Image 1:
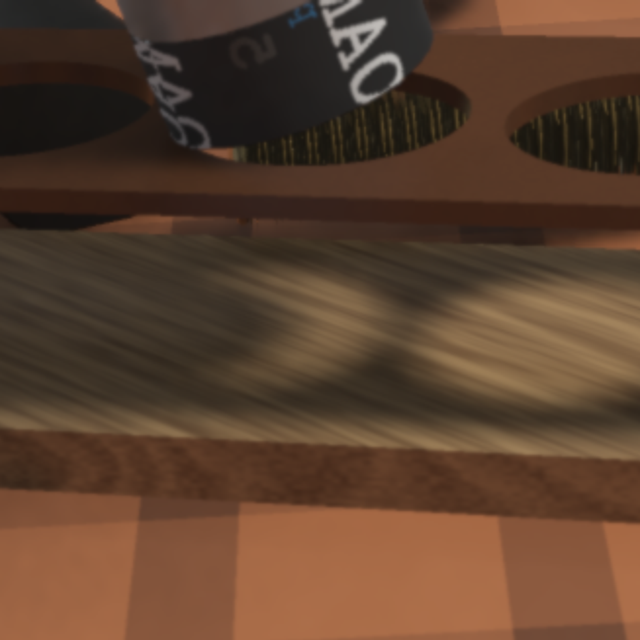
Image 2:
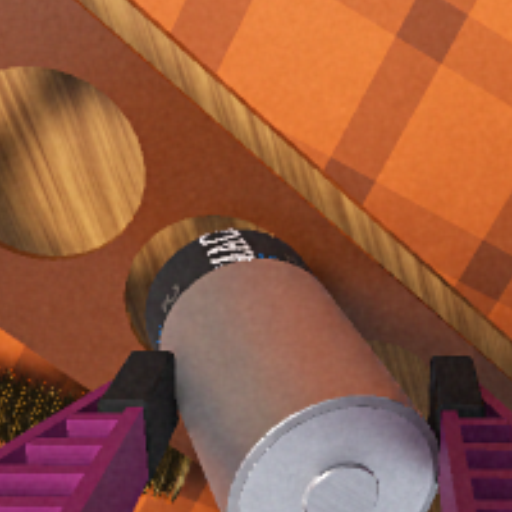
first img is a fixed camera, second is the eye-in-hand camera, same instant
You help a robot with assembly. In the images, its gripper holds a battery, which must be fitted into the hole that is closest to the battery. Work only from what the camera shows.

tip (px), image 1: [301, 83]
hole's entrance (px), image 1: [324, 114]
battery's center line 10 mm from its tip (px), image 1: [271, 5]
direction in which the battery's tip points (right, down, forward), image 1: [0.34, 0.81, 0.48]
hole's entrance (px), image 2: [217, 302]
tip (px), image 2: [232, 308]
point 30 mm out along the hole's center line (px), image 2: [212, 364]
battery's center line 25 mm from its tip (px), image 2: [269, 372]
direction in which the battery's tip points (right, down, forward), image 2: [-0.41, -0.50, 0.76]
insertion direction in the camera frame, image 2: [-0.17, -0.42, 0.89]
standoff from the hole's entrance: 4.5 mm
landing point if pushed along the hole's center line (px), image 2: [232, 300]
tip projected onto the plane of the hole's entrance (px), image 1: [303, 120]
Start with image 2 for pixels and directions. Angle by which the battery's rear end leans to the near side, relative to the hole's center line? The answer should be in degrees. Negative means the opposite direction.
-5
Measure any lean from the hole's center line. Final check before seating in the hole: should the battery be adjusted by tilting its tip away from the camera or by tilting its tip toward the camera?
It should be adjusted by tilting its tip 5° away from the camera.
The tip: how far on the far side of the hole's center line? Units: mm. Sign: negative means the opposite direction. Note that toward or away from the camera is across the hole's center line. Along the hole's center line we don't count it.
-0.6
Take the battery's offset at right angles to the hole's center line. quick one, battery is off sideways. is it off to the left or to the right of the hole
to the right
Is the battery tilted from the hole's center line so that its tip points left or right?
left
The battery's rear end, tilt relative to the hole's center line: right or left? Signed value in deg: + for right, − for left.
15
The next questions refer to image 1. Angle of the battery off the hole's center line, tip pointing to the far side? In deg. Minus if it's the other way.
1
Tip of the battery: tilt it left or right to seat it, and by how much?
Left by 16°
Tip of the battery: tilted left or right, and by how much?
Right by 16°
